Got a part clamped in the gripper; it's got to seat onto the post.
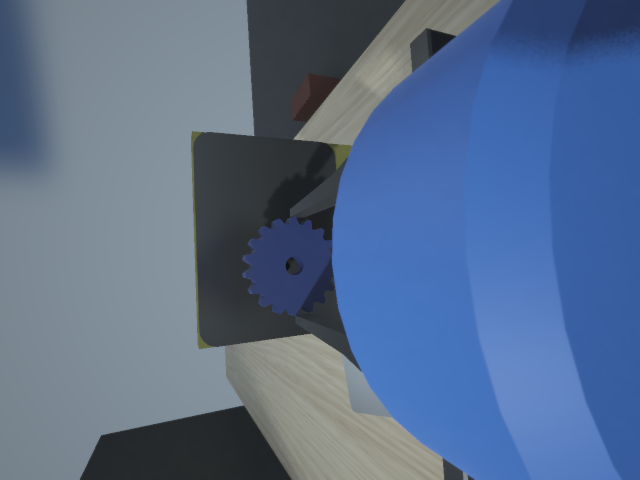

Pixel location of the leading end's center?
(289, 266)
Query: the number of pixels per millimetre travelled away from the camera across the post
1.9
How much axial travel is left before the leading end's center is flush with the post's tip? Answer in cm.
0.9 cm
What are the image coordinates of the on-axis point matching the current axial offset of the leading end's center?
(289, 266)
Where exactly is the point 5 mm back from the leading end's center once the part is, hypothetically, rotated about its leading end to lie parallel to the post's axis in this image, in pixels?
(292, 265)
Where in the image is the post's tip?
(284, 266)
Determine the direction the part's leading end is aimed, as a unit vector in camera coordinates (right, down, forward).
[-0.39, 0.09, 0.92]
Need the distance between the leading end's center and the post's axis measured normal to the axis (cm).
0.0 cm
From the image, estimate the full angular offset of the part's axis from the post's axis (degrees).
0 degrees
